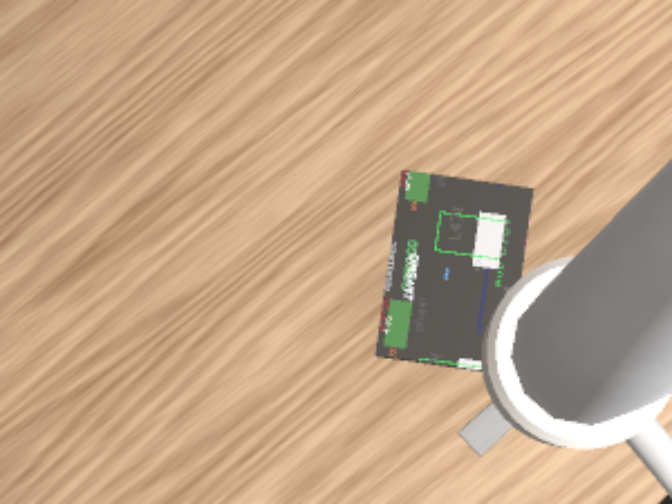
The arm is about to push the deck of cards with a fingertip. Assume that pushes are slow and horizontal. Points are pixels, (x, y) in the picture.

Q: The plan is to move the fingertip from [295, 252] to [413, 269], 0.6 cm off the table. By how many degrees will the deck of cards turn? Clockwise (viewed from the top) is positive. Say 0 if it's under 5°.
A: 0
